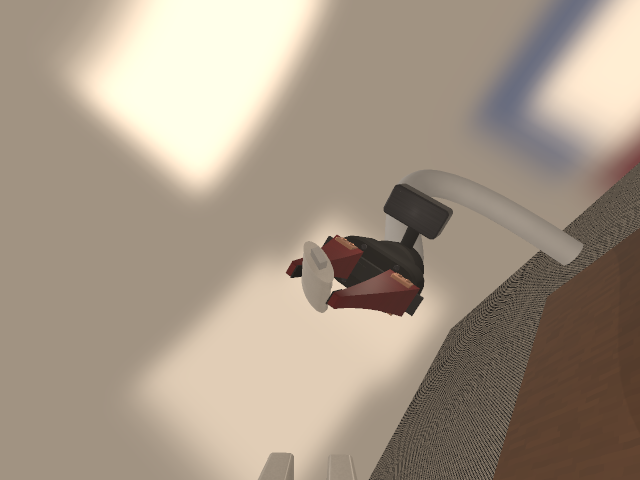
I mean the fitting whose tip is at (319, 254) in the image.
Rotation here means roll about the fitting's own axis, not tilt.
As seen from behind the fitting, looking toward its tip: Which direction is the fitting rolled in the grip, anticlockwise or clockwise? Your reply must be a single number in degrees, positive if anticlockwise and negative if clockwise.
24.9
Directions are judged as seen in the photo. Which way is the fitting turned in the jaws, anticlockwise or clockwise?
clockwise
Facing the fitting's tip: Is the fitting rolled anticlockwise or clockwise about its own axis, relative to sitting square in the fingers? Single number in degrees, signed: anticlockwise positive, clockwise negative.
-24.9
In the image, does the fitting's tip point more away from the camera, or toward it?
toward
